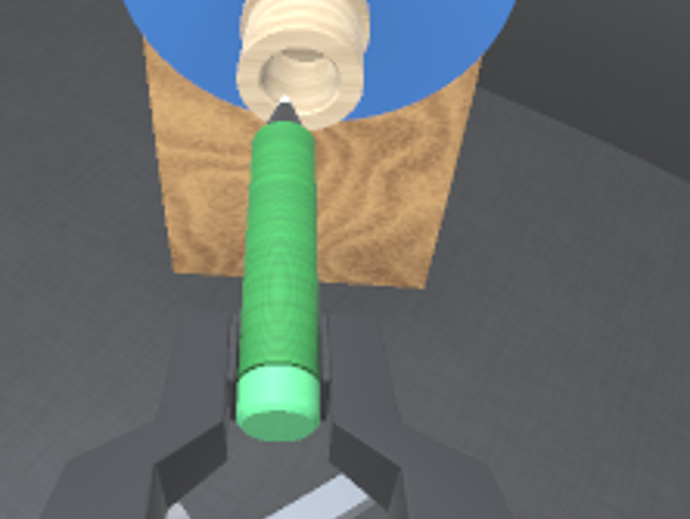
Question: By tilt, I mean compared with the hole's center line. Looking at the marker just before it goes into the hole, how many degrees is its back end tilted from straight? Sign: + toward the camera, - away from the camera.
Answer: -2°
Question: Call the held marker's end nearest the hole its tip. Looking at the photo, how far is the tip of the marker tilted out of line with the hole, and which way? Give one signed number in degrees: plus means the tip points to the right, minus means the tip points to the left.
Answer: -3°
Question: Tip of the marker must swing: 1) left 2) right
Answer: 2
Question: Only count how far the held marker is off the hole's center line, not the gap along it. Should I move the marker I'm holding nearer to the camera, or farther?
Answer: I should move it nearer.
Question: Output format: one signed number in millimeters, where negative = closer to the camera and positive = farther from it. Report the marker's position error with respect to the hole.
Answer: 2
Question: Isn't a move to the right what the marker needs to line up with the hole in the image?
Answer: Yes
